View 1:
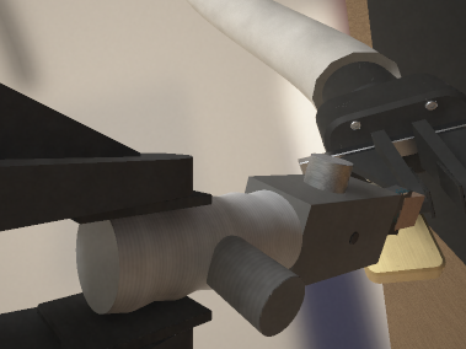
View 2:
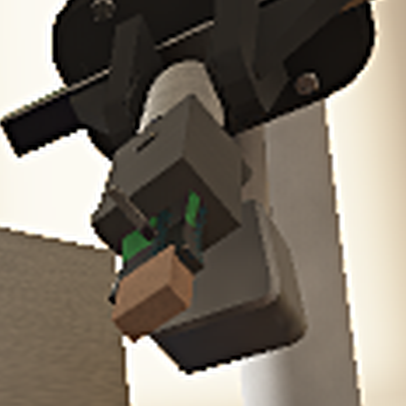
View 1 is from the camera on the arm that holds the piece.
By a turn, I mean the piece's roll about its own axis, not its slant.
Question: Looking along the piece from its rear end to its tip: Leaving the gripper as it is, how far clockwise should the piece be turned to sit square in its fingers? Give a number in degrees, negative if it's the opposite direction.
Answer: -15

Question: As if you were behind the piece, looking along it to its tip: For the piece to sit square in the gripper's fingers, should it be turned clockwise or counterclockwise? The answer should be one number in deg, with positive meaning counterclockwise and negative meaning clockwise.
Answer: 15

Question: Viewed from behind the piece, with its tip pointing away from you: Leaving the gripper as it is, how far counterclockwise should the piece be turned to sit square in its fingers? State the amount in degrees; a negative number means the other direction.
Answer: 15

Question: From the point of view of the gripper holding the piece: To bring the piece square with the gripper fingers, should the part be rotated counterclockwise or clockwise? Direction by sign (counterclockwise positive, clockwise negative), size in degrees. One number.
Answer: 15
